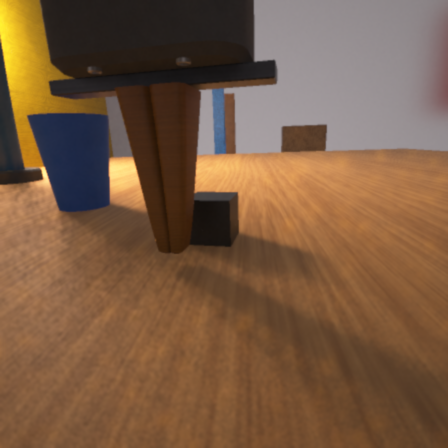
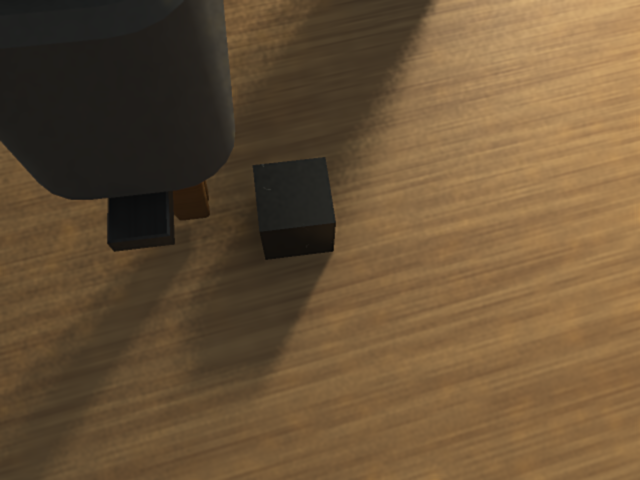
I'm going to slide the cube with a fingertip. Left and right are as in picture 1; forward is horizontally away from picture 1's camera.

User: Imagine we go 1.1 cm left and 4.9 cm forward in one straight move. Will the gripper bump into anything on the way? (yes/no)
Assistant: yes
